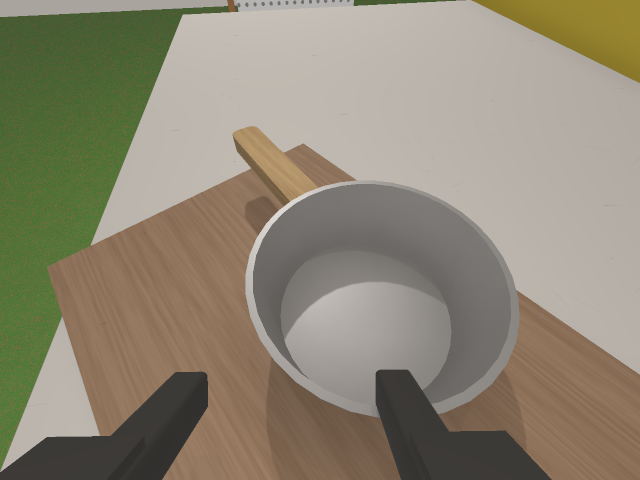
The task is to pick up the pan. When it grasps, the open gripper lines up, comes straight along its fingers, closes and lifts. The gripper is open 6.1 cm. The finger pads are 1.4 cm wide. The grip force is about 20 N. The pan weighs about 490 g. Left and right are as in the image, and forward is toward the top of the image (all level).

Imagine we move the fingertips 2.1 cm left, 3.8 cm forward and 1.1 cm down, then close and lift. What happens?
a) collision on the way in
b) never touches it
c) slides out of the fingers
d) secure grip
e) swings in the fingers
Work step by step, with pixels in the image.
Open fingertips: (192, 306) and (319, 305)
Their height above the table: 5.1 cm
Way in: clear.
The fingers overlap it by 1.2 cm from their tips.
Width at the pads: 0.9 cm
Once gripped, the pads press on it about 5° from head-on.
Weight: about 490 g
Center of mass: (361, 289)
That's more twist than the pads can resist.
Answer: e

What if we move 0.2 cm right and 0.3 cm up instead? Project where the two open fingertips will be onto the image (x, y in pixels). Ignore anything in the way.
(210, 388) and (381, 386)

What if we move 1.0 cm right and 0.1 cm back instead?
(235, 392) and (403, 390)

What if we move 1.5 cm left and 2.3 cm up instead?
(134, 375) and (336, 372)

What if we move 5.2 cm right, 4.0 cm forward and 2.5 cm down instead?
(341, 313) and (457, 312)
